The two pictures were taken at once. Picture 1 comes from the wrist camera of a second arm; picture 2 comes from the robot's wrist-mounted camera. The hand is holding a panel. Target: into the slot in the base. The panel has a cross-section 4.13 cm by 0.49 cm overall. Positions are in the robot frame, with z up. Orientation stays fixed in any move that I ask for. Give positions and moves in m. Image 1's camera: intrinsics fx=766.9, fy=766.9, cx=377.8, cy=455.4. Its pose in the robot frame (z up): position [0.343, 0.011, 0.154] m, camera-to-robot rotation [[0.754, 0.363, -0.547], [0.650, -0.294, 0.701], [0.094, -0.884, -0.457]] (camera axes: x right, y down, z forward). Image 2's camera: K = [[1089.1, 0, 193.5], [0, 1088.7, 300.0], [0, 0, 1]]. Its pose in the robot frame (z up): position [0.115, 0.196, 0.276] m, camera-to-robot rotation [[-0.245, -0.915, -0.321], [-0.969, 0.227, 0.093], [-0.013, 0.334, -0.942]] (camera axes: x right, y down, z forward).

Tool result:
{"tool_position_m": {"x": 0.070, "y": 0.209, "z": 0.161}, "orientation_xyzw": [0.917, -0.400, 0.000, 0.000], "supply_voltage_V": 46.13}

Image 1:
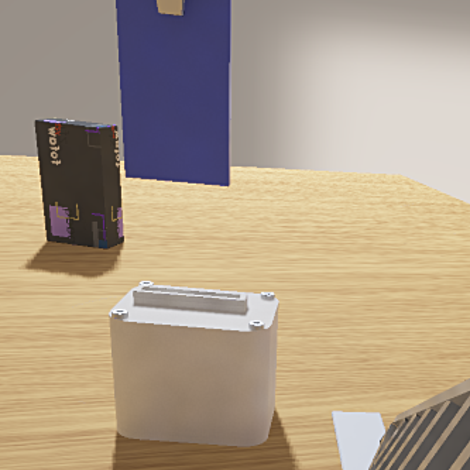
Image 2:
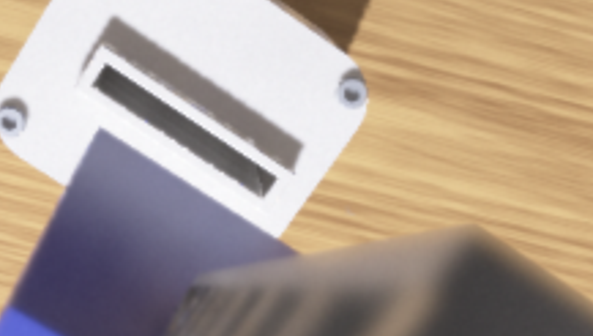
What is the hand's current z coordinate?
0.161 m
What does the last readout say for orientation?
[0.917, -0.400, 0.000, 0.000]
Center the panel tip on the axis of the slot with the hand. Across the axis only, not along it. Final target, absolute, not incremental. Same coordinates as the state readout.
{"x": 0.074, "y": 0.211, "z": 0.161}
